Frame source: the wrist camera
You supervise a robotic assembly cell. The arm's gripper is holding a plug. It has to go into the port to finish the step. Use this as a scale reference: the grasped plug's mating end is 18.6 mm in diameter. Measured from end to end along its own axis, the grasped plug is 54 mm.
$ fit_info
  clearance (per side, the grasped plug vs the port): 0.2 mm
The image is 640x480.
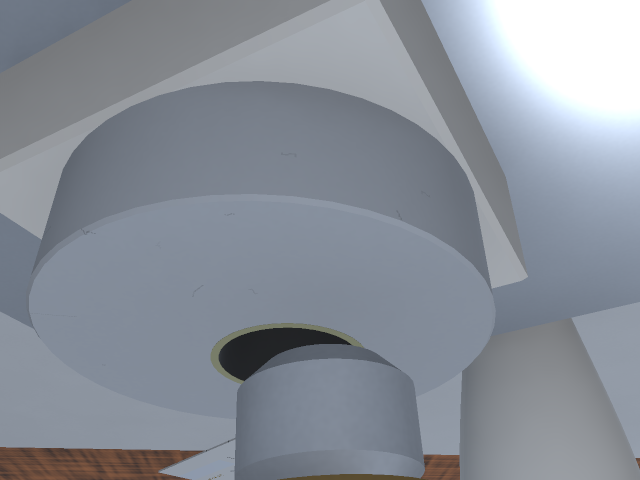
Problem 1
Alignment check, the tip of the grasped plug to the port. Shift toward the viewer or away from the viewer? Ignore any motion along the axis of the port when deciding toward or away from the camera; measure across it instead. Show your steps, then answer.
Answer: Tip at [324, 369], port at [289, 360]
Gap along the axis ≈ 8.2 mm
Pushed straight in, it lands at [324, 302]
Its miss has a component of 57.8 px toward the viewer
Scale that way ≈ 3.75 px/mm
Offset = 57.8 / 3.75 = 15.4 mm
Final answer: Away
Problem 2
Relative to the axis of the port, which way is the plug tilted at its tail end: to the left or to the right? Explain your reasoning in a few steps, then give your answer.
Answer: Tip at [324, 369]
10 mm back along its center line: [329, 464]
If it were straight, that would be at [325, 463]
The difference has a component of 3.7 px to the right
At about 10.12 px/mm, that's 3.7 / 10.12 = 0.4 mm
Its tail end leans asin(0.4 / 10) = 2° that way, so its tip points to the left
Final answer: Right
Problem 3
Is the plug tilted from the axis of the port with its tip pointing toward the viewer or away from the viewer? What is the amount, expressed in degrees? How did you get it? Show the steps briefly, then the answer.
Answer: Tip at [324, 369]
10 mm back along its center line: [329, 464]
If it were straight, that would be at [325, 463]
The difference has a component of 1.1 px away from the viewer
At about 3.1 px/mm, that's 1.1 / 3.1 = 0.4 mm
Its tail end leans asin(0.4 / 10) = 2° that way, so its tip points toward the viewer
Final answer: 2° toward
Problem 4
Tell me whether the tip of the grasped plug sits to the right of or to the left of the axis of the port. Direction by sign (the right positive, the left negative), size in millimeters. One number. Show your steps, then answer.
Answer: Tip at [324, 369], port at [289, 360]
Gap along the axis ≈ 8.2 mm
Pushed straight in, it lands at [324, 302]
Its miss has a component of 33.7 px to the right
Scale that way ≈ 8.04 px/mm
Offset = 33.7 / 8.04 = 4.2 mm
Final answer: 4.2
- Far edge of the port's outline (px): [290, 388]
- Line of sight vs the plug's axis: 68°
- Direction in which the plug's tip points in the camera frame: [-0.04, -0.83, 0.55]
